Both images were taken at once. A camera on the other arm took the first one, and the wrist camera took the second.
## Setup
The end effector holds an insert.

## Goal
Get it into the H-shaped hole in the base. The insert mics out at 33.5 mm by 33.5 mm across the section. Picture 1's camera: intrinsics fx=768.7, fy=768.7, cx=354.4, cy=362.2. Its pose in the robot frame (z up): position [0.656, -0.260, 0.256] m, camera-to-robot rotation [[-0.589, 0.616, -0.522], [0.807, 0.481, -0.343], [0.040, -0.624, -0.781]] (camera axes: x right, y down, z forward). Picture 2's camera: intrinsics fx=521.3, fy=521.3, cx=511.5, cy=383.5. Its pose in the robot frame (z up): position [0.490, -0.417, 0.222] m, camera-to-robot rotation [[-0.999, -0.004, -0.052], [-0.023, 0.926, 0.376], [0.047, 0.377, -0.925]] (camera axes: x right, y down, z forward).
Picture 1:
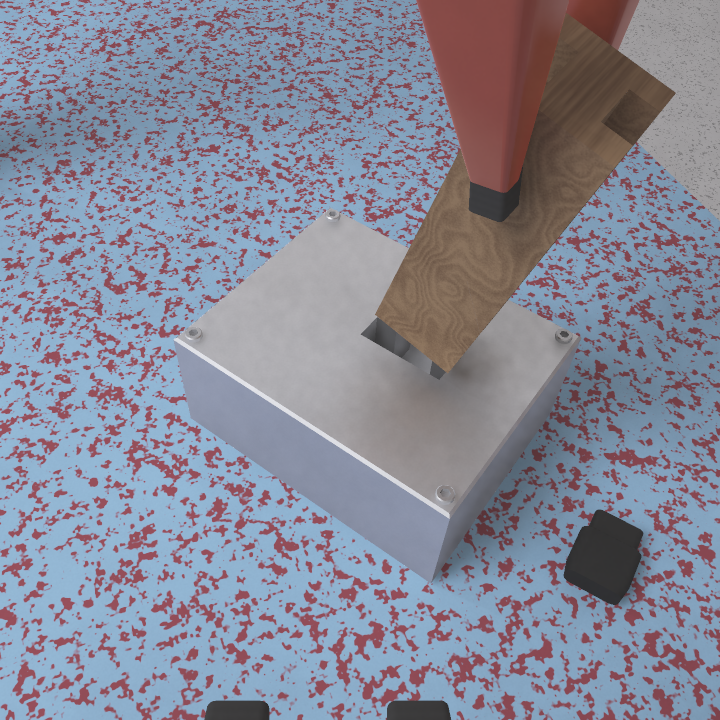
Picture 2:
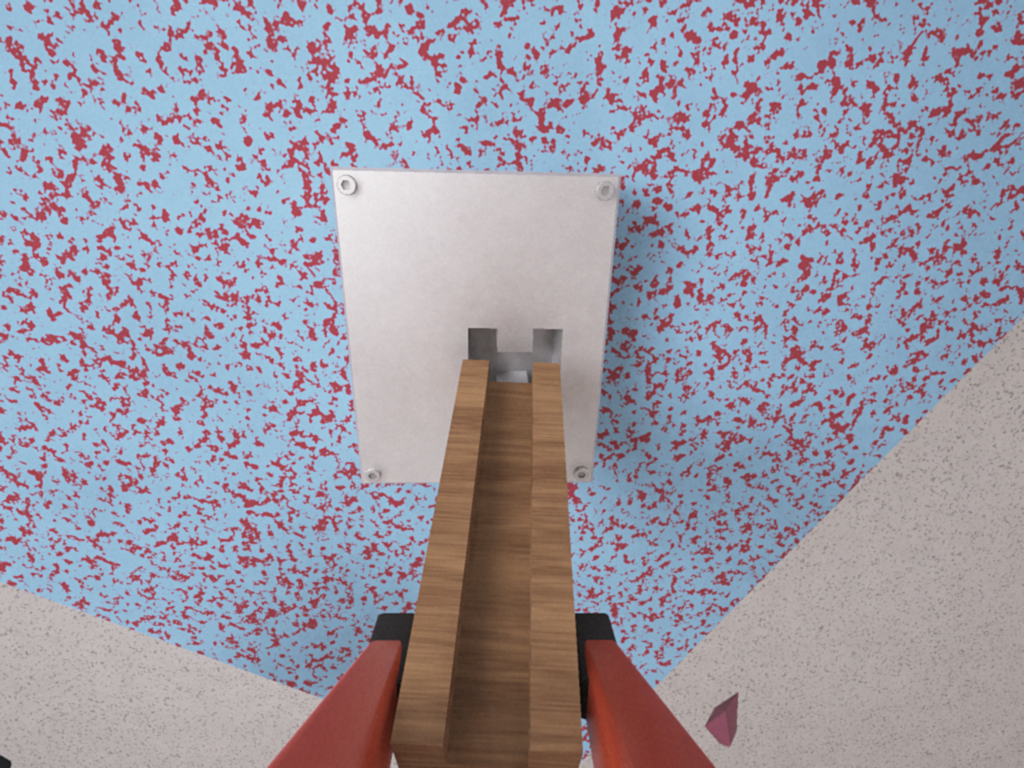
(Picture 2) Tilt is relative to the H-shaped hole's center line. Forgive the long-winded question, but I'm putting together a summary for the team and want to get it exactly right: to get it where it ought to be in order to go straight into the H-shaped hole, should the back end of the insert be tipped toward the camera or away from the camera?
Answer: Toward
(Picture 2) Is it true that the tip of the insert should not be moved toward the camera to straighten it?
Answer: Yes
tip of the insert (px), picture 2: x=510, y=398
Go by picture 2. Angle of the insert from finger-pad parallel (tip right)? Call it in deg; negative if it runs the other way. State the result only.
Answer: 3
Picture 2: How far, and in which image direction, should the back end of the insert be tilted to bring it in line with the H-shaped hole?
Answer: 6° to the right
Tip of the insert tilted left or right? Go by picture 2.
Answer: Right
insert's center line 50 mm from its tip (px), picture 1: x=487, y=238
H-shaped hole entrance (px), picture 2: x=514, y=373
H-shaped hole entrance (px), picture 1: x=424, y=328
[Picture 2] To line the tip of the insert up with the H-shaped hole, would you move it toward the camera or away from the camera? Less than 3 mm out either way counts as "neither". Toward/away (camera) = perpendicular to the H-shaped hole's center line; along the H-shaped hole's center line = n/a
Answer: toward
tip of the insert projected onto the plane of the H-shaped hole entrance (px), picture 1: x=432, y=337
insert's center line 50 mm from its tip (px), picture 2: x=503, y=509
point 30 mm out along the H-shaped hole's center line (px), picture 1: x=434, y=272
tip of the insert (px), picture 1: x=436, y=314
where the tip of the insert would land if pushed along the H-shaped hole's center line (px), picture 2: x=508, y=384
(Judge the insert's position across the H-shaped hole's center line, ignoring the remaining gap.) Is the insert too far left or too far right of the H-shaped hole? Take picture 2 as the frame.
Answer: left
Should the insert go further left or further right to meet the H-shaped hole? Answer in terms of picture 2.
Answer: right
